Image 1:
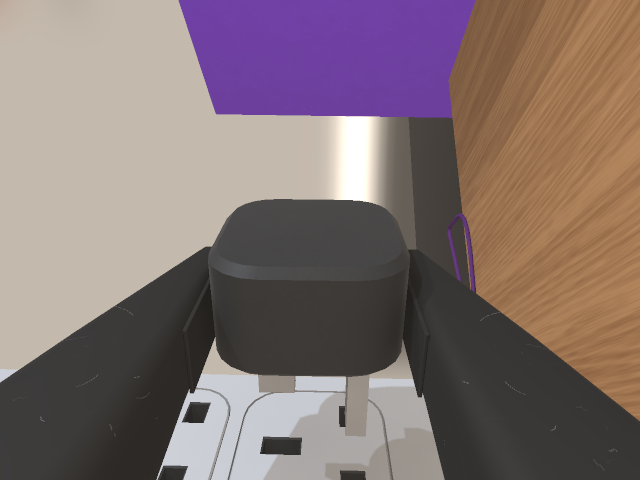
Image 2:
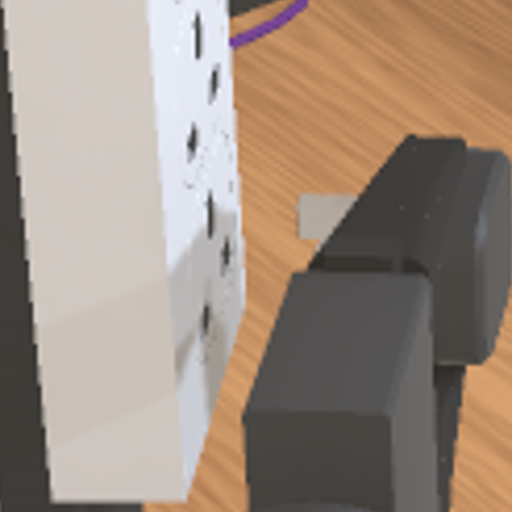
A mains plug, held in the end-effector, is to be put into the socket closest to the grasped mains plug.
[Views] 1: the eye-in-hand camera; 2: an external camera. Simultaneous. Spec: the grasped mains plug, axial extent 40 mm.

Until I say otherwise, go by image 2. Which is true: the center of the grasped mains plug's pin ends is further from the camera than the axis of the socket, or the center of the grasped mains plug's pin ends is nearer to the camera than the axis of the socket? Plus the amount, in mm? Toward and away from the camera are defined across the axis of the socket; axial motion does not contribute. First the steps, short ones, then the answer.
Image 2: leading end at [300, 247], socket at [213, 246]
Image 1: leading end at [310, 388], socket at [312, 446]
Let g be the gap along the axis, d the offset away from image 2's camera, and s the offset downward in image 2
s ≈ 0.1 mm
In image 2 it looks 17.0 mm out along the axis: 0.98 g + 0.18 d = 17.0
In image 1 it looks -0.5 mm across the axis (right is positive): 0.59 d + 0.81 s = -0.5
Solving: g = 17.5 mm, d = -1.0 mm
=> 1.0 mm nearer

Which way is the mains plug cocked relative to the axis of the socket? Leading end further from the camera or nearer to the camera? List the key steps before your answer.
If it were straight, the mains plug would be seen about 81° from end-on
It's seen about 78° from end-on
Its back end leans 81 - 78 = 3° nearer to the camera, so its leading end points further from the camera
=> Further

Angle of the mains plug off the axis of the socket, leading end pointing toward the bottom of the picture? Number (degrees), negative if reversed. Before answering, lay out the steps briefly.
Leading end at [300, 247]
30 mm back along its center line: [450, 254]
If it were straight, that would be at [452, 248]
The difference has a component of 5.5 px toward the bottom of the picture
At about 5.08 px/mm, that's 5.5 / 5.08 = 1.1 mm
Its back end leans asin(1.1 / 30) = 2° that way, so its leading end points toward the top of the picture
=> -2

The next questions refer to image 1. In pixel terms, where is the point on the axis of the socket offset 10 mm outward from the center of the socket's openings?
[312, 412]

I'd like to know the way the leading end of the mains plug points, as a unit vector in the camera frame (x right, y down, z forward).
[-0.01, 0.91, 0.41]

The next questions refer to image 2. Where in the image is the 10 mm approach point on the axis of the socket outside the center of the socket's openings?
[263, 246]

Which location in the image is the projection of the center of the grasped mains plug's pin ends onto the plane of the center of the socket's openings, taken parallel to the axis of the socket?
[212, 247]

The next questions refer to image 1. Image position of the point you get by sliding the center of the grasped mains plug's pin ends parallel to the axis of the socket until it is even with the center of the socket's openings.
[310, 449]
